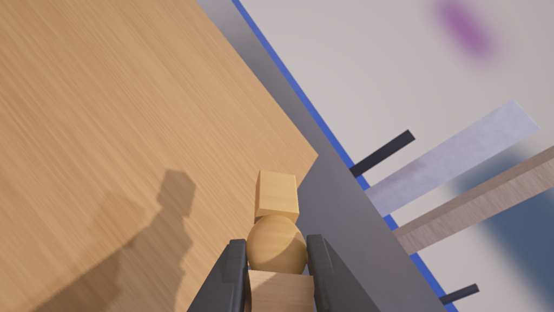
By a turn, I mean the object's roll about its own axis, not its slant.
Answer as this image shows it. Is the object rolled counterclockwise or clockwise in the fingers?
clockwise

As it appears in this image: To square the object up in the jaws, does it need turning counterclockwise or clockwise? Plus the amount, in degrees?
counterclockwise, 14°

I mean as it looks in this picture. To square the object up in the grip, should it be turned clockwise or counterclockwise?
counterclockwise
